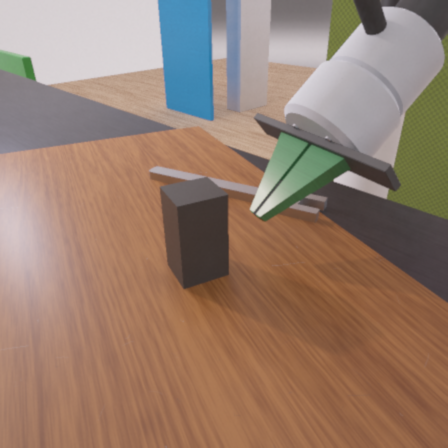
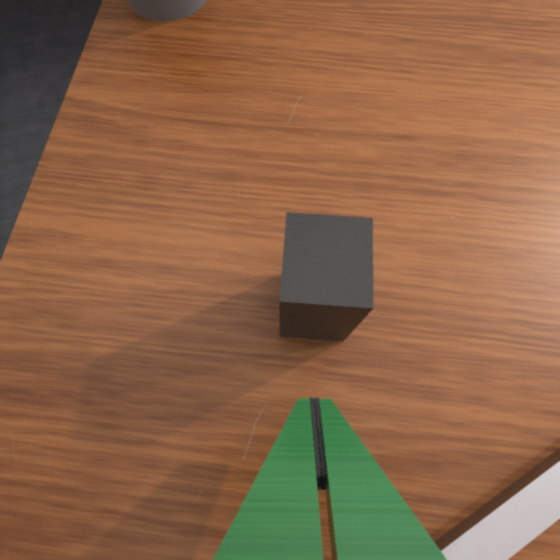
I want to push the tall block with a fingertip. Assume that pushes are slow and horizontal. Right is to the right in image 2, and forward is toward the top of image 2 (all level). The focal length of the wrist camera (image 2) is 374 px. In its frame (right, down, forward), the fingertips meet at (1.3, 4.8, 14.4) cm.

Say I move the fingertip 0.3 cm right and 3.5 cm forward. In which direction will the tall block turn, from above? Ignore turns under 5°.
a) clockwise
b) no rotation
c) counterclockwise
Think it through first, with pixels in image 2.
The push goes from (313, 403) to (317, 314).
In image 2, it goes mostly up.
The center of mass is at (319, 286).
The push's line passes through the center of mass.
Pushing up, through the center of mass, slides it with almost no turn.
Answer: b

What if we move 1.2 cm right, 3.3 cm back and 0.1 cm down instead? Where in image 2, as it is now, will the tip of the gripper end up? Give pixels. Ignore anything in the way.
(350, 501)

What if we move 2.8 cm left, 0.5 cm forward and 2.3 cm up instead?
(236, 385)

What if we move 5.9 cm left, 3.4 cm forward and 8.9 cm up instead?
(40, 207)

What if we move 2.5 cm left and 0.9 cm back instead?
(247, 428)
